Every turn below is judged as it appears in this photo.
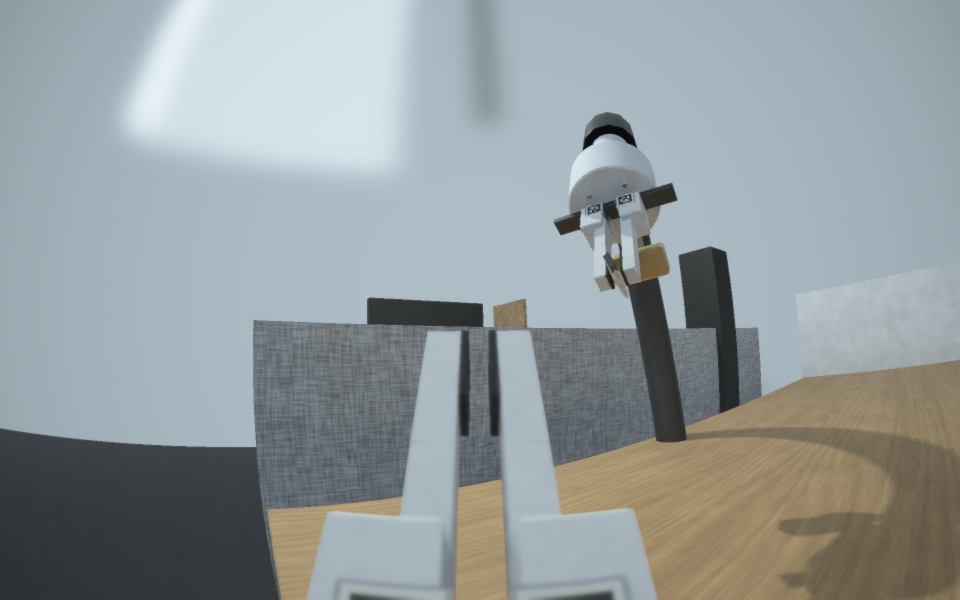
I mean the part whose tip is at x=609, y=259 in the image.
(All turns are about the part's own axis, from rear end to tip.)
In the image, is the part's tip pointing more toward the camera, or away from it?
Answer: toward

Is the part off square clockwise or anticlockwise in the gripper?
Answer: anticlockwise

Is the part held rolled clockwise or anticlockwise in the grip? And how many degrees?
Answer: anticlockwise, 19.0°
